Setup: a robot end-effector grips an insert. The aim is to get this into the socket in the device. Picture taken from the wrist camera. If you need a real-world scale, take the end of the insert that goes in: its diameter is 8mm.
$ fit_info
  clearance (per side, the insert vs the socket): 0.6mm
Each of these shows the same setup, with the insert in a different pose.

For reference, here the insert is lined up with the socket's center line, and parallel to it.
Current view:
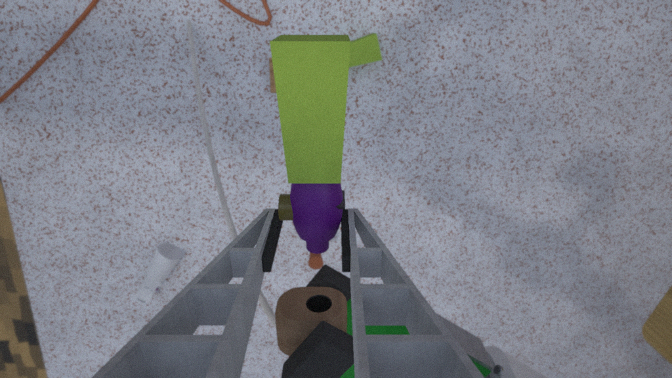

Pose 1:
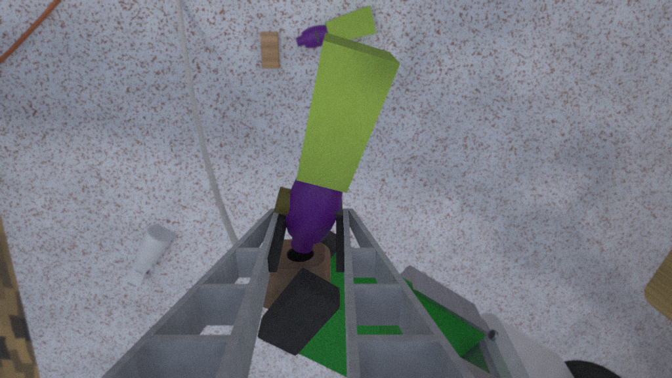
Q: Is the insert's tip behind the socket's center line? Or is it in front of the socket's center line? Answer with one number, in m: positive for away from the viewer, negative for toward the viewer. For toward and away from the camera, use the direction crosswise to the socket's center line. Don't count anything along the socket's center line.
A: 0.000
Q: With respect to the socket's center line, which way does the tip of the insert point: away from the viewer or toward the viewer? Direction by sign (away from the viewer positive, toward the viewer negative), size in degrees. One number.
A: 3
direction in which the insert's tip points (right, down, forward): [-0.27, 0.86, 0.42]
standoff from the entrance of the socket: 0.003 m

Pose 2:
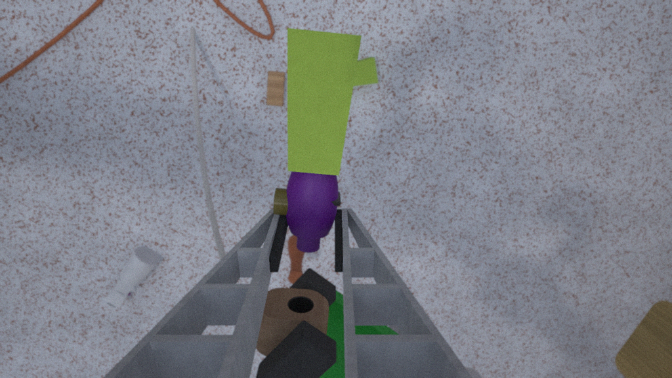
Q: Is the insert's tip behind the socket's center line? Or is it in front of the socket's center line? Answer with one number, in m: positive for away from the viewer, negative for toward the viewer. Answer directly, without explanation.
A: -0.002
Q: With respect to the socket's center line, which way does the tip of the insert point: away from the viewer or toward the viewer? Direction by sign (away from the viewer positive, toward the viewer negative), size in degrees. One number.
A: -6
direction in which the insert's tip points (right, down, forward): [-0.09, 0.96, 0.27]
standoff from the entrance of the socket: 0.026 m

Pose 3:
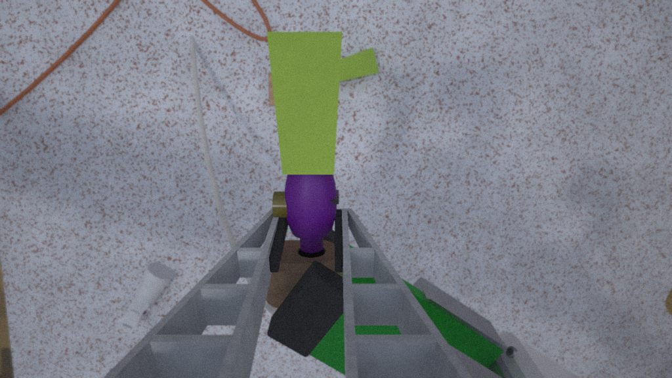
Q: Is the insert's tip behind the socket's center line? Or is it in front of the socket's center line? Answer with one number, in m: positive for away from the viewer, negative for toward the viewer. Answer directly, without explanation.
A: 0.000
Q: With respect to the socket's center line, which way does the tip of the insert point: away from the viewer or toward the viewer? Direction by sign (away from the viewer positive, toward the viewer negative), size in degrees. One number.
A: 0
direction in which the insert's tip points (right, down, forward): [0.00, 0.96, 0.29]
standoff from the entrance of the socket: 0.001 m

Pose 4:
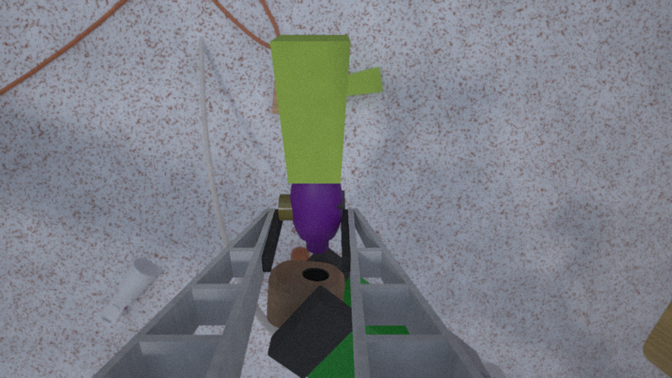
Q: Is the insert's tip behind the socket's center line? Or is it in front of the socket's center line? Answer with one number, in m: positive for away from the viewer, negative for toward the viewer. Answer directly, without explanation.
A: 0.001
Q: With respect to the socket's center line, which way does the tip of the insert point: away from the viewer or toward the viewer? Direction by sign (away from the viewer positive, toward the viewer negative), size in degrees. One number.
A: 9
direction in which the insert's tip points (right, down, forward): [0.00, 0.90, 0.43]
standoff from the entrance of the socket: 0.010 m

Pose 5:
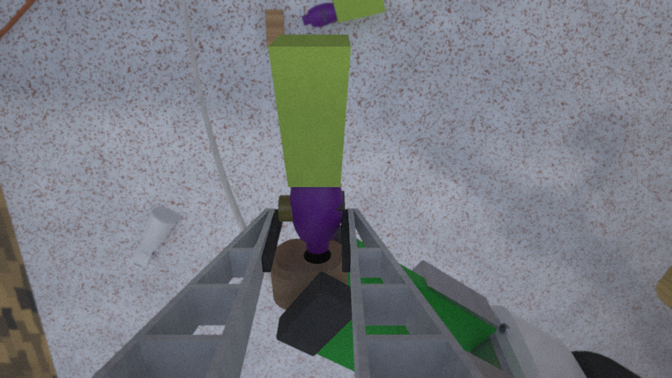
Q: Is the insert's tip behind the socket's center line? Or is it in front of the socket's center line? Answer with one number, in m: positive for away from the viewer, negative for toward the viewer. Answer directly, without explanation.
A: 0.001
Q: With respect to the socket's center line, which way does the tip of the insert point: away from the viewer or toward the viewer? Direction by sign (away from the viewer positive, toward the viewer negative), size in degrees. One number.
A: -1
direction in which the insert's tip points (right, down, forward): [0.00, 0.88, 0.48]
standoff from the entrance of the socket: 0.002 m

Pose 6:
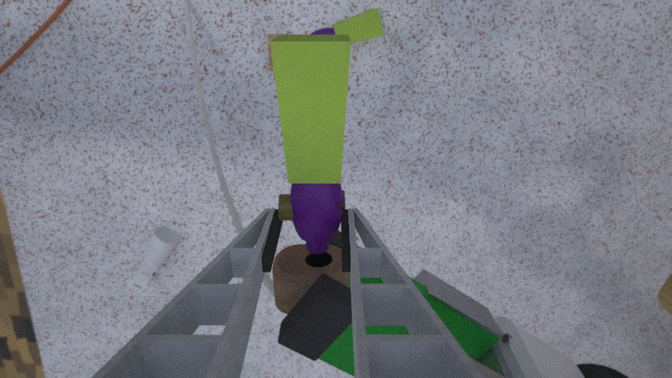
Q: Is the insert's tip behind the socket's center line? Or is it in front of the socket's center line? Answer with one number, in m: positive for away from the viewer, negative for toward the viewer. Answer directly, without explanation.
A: 0.000
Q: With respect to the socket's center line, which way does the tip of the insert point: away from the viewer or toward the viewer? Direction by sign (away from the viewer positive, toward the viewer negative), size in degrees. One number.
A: 0
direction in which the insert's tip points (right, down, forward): [0.00, 0.90, 0.43]
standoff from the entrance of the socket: 0.005 m

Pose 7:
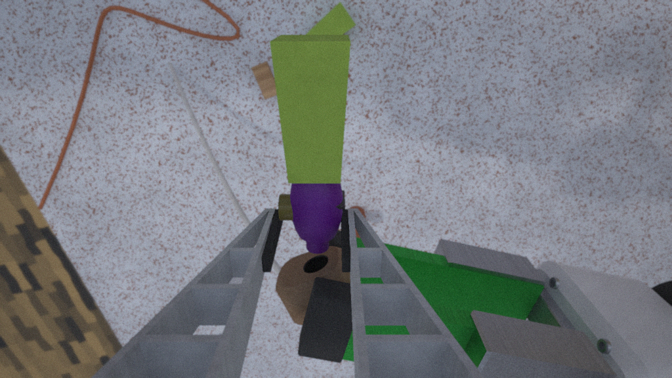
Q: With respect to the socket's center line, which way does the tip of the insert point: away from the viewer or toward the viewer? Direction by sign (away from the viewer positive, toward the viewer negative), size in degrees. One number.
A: 7
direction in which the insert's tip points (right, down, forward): [0.00, 0.90, 0.43]
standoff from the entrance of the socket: 0.006 m
